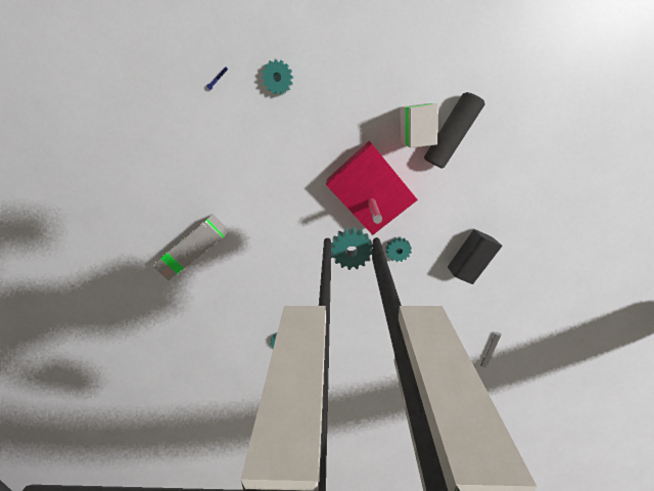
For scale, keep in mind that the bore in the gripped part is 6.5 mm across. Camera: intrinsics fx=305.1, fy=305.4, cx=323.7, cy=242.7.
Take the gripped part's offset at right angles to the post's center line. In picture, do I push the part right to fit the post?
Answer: Yes

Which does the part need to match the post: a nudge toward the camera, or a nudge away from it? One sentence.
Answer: It needs a nudge away from the camera.

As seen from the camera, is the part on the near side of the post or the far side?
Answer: near

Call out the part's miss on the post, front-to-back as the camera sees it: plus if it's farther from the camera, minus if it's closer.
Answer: -5.9 mm
